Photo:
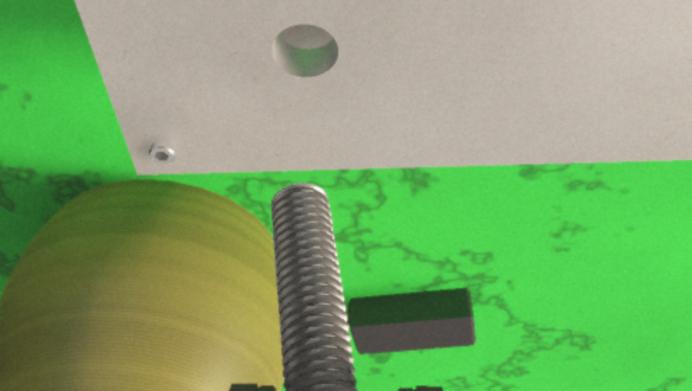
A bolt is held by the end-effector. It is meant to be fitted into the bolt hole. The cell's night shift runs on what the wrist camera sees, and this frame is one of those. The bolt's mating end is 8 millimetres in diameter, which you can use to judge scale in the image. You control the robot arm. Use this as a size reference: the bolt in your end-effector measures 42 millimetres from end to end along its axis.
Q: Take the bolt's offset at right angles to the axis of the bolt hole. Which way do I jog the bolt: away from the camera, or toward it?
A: toward

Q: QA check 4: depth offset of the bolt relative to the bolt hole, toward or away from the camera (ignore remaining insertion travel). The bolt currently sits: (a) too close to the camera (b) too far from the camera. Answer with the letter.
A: b

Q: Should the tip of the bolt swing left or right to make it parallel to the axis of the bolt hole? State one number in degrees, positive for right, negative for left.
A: 8

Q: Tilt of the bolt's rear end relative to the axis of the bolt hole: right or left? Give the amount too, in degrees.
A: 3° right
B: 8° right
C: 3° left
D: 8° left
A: B

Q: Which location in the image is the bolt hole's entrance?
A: (305, 51)

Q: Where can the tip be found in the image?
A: (299, 201)

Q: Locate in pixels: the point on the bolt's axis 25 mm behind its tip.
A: (319, 380)

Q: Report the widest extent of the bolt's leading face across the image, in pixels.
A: 57 px

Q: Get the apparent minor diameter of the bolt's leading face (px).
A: 37 px

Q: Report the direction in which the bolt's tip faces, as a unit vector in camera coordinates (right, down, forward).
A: [-0.11, -0.66, 0.74]

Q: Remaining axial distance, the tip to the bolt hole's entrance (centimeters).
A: 1.56 cm

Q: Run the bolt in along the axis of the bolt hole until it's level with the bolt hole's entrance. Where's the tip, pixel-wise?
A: (304, 121)
